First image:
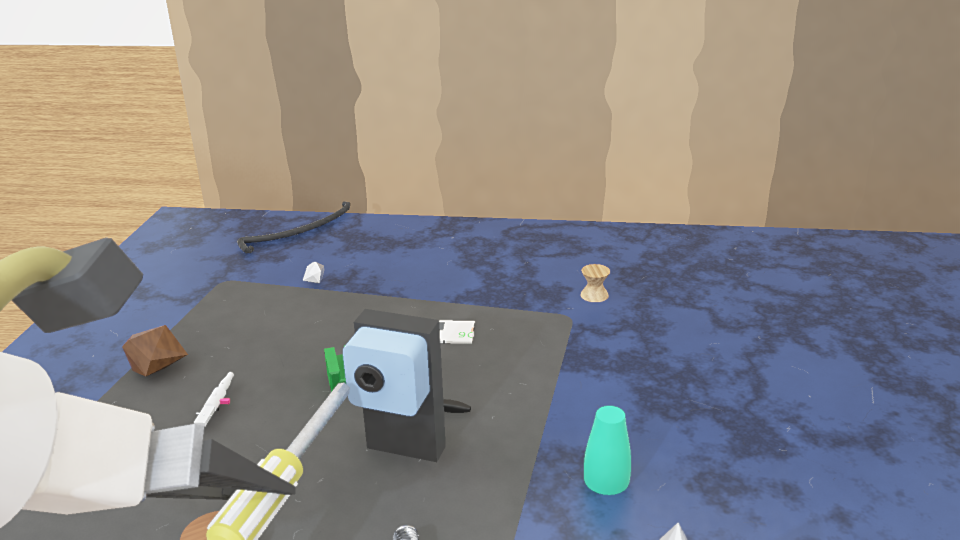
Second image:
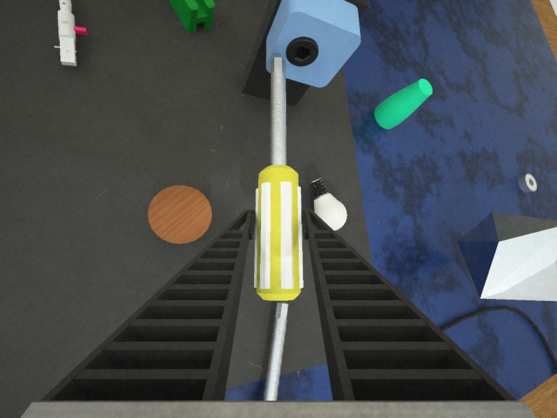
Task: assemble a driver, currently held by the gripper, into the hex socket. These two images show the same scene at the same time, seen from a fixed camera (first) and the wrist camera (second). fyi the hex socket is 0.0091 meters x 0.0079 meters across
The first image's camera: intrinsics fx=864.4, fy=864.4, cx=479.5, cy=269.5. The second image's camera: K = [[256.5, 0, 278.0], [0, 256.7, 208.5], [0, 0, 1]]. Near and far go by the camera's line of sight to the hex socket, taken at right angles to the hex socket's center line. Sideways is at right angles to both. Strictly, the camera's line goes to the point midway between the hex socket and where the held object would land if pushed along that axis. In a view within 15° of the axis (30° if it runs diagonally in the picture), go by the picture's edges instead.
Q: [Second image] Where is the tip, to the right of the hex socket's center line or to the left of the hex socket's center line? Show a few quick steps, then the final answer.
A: Tip at [278, 61], hex socket at [302, 54]
Gap along the axis ≈ 5.6 mm
Pushed straight in, it lands at [278, 53]
Its miss has a component of 24.0 px to the left
Scale that way ≈ 1.72 px/mm
Offset = 24.0 / 1.72 = 14.0 mm
Final answer: left
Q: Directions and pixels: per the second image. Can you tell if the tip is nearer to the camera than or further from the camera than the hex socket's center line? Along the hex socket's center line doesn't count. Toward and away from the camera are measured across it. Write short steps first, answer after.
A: The second image: tip at [278, 61], hex socket at [302, 54]
The first image: tip at [344, 387], hex socket at [368, 379]
Let g be the gap along the axis, d the offset away from the second image's camera, and s the offset to the right in the second image
s ≈ -13.9 mm
In the second image it looks 2.4 mm out along the axis: 0.71 g + 0.71 d + 0.04 s = 2.4
In the first image it looks -8.5 mm across the axis (right is positive): 0.85 d + 0.52 s = -8.5
Solving: g = 5.7 mm, d = -1.5 mm
Final answer: nearer
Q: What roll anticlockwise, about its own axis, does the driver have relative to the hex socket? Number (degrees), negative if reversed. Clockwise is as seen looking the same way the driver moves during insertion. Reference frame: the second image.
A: 22
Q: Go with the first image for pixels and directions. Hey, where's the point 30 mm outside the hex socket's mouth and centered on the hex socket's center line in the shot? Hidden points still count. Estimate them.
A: [345, 410]
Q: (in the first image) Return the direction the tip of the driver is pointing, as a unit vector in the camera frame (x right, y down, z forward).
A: [0.31, -0.46, 0.84]
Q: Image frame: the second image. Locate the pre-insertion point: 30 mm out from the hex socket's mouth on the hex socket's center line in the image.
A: [303, 98]
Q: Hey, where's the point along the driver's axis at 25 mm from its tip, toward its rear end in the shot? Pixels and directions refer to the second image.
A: [278, 99]
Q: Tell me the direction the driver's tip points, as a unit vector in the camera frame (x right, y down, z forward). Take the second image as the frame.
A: [0.00, -0.97, 0.24]
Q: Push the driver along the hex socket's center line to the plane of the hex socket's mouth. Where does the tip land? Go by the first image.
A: [348, 382]
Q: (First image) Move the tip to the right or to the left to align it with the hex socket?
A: right
